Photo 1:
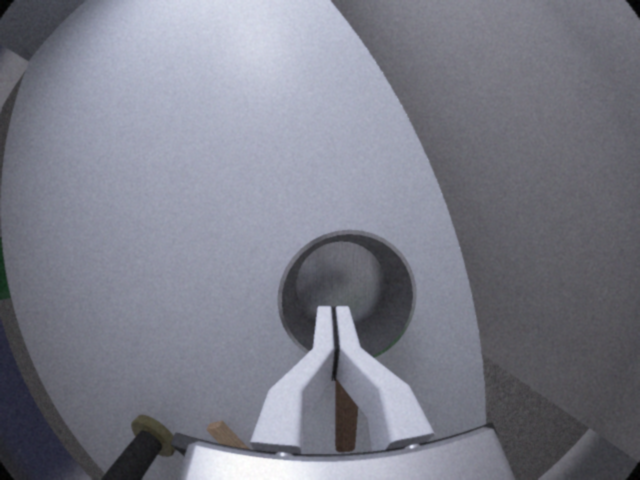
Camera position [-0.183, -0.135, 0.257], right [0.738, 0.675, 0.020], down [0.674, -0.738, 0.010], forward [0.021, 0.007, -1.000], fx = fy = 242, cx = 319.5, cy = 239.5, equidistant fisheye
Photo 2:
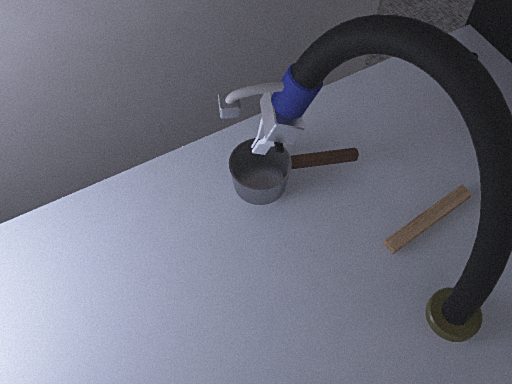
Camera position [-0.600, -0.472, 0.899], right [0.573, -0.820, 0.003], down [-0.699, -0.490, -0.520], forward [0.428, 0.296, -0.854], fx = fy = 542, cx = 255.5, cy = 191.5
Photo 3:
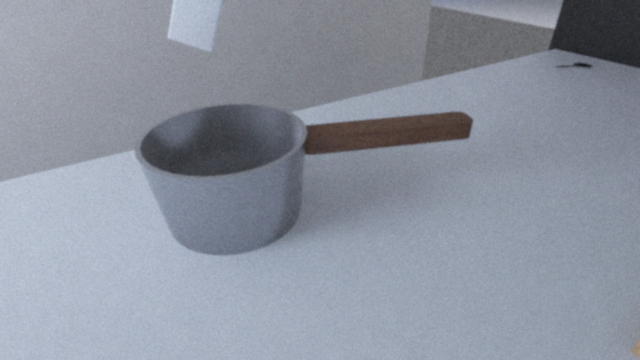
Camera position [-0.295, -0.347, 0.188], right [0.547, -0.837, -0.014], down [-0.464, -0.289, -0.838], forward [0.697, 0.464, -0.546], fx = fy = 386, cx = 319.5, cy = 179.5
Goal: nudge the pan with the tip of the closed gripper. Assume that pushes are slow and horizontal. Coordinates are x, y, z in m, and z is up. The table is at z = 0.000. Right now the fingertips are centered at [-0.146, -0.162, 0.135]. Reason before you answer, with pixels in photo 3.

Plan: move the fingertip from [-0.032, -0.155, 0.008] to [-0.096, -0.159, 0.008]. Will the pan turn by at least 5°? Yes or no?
Center of mass: [243, 179]
Path: [304, 151] to [264, 184]
The line of the push goes through the center of mass.
That leaves almost no lever to turn it.
Answer: No
